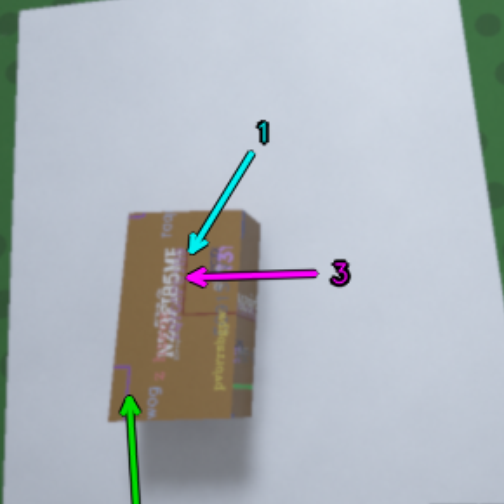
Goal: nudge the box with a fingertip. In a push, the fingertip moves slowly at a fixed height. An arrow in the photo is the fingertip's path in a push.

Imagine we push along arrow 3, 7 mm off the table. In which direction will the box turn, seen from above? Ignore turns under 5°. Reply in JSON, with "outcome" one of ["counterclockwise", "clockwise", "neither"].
{"outcome": "counterclockwise"}
